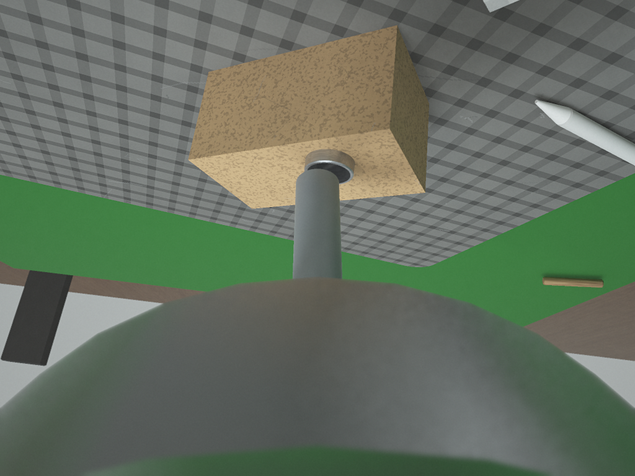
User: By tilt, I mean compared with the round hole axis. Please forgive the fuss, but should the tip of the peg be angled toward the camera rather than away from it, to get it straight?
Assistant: Yes
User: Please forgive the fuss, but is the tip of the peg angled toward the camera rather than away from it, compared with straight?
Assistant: No
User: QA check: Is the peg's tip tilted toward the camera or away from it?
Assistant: The tip is tilted 15° away from the camera.
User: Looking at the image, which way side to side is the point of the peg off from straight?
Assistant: Left
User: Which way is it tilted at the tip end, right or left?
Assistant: left
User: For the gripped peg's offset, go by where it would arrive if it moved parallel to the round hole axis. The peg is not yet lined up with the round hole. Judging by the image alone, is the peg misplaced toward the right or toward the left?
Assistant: Toward the left
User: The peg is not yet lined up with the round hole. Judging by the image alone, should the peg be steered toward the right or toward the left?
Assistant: Toward the right
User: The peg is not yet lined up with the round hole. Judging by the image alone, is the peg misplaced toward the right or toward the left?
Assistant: Toward the left
